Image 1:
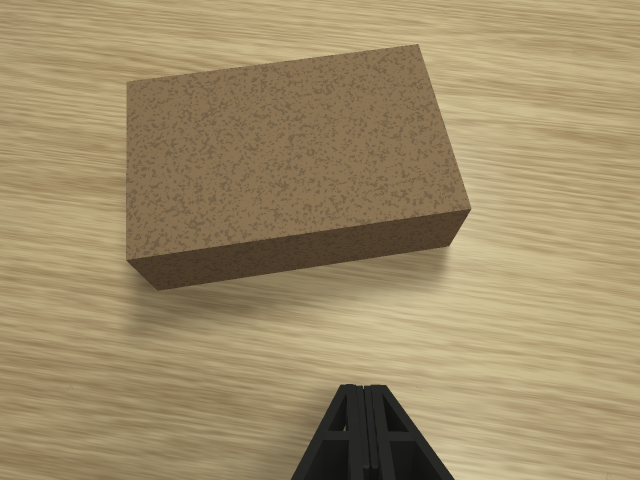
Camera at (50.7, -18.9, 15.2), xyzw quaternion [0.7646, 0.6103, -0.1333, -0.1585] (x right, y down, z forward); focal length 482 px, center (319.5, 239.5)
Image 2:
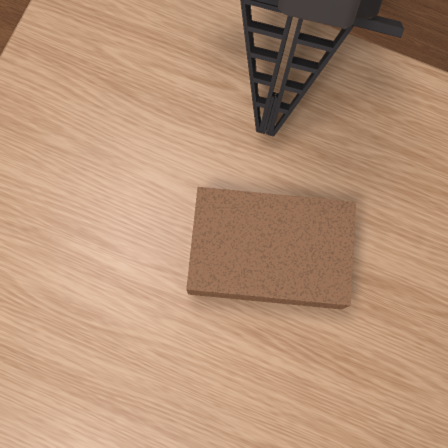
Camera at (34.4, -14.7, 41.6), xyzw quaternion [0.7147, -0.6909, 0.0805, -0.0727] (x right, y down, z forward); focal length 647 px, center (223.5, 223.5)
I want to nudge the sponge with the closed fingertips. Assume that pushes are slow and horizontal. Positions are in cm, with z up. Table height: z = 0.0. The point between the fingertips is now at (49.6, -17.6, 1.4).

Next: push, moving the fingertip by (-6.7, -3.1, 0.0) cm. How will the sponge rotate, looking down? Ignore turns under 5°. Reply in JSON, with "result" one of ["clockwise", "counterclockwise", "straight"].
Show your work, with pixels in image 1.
The push goes from (362, 400) to (216, 211).
In image 1, it goes mostly up.
The center of mass is at (290, 165).
The push's line passes left of the center of mass.
Pushing up, left of the center of mass, turns it clockwise.
Answer: {"result": "clockwise"}
